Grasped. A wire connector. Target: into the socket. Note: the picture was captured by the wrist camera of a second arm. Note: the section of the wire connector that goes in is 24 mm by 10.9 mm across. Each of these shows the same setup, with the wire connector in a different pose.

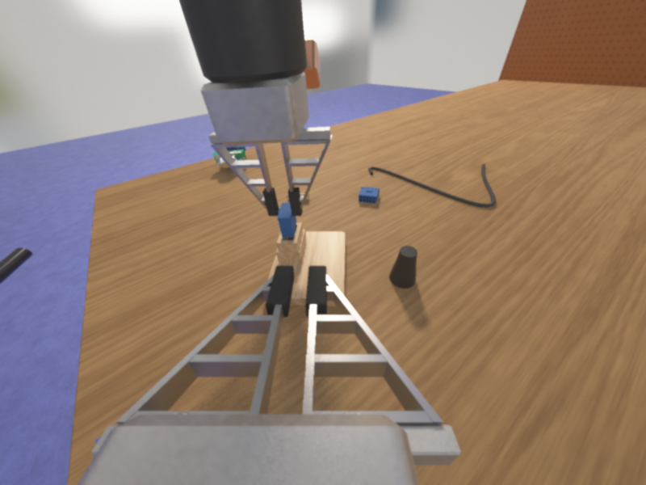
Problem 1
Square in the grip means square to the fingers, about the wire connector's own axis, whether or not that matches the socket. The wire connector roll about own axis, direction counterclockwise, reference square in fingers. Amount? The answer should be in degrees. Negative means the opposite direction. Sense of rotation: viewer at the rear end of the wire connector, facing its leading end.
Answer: 3
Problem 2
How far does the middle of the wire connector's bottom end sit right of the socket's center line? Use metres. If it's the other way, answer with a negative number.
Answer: 0.001
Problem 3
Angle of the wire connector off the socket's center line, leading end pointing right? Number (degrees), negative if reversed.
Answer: 0
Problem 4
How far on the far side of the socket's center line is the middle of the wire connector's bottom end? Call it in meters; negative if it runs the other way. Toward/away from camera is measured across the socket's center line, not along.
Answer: 0.002
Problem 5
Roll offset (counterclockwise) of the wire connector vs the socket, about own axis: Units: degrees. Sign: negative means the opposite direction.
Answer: 3
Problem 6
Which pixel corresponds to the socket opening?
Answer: (289, 232)

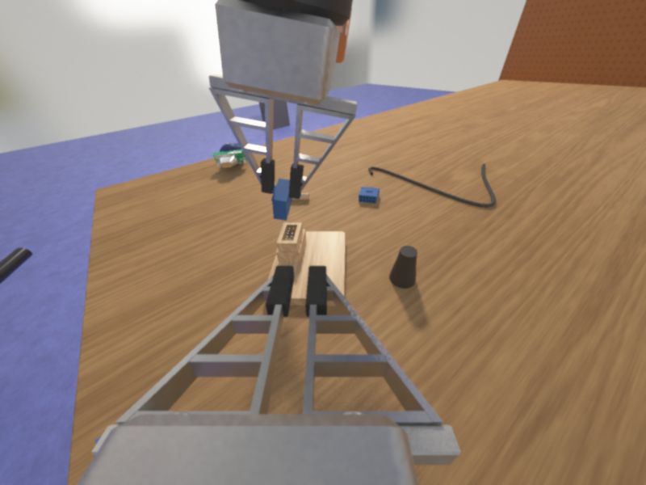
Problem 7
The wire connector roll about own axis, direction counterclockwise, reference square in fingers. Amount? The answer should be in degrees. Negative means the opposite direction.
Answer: 1
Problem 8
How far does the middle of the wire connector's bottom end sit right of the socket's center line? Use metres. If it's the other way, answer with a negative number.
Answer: -0.002
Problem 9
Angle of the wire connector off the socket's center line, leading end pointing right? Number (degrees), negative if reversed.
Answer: -7
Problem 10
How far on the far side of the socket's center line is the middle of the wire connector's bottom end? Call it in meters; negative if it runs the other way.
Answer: -0.007
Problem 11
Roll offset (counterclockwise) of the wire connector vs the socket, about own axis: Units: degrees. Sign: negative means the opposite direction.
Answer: -1
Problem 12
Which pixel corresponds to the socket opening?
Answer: (289, 232)

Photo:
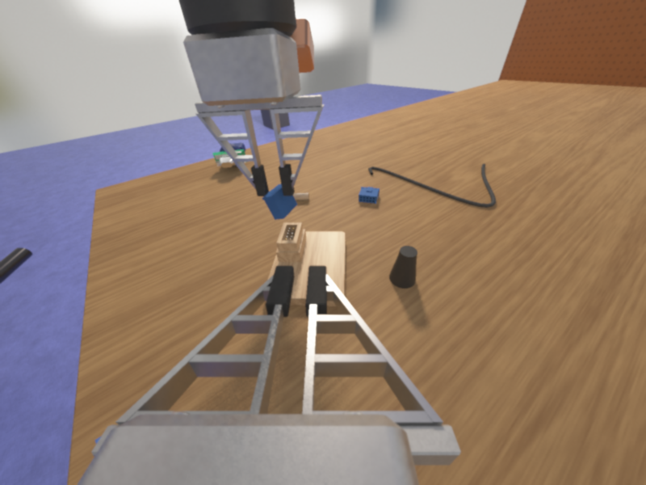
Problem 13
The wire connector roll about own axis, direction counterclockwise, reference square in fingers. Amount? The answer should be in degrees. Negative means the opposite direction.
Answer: -21
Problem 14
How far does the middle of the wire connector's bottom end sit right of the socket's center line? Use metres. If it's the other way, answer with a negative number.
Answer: 0.001
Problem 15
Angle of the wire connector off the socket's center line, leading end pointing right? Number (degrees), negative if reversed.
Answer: 15
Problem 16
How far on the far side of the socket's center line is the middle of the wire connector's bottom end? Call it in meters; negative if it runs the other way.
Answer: 0.002
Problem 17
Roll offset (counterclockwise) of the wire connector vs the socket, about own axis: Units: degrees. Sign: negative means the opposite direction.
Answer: -20
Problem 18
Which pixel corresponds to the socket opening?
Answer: (289, 232)

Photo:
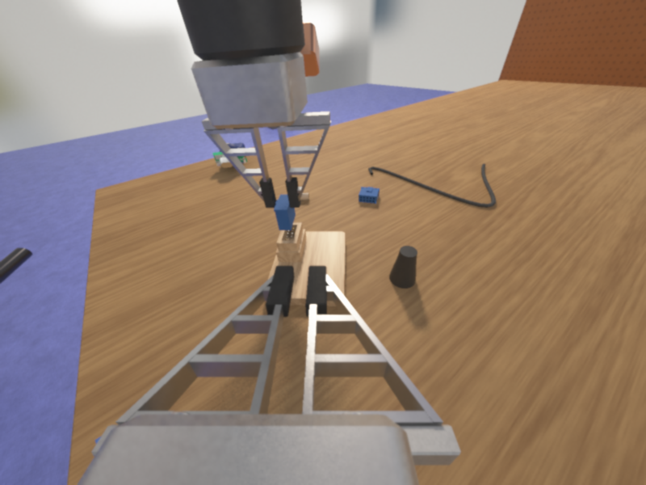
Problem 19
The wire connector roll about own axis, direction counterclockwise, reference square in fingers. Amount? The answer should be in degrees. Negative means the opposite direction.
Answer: 0
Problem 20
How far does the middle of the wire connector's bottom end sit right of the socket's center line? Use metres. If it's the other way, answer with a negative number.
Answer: 0.000
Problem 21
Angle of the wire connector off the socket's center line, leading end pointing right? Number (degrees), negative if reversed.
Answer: 0
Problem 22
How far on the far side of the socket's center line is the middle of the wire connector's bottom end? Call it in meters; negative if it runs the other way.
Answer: 0.000
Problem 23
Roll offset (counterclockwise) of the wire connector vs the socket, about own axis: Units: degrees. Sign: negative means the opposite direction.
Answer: 0
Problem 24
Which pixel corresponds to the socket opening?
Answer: (289, 232)
